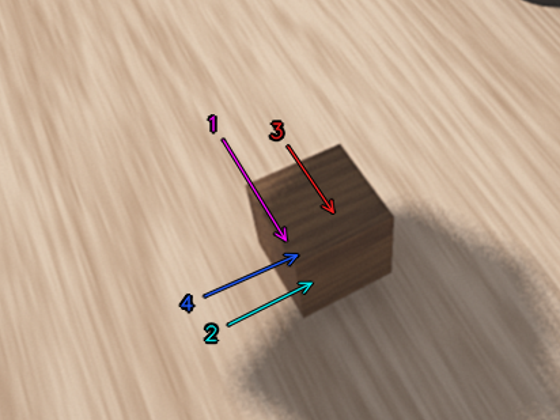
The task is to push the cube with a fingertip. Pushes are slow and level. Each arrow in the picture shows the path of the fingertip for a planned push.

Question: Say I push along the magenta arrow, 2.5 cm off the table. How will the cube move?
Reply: It slides, and turns counterclockwise by about 40° (seen from above).
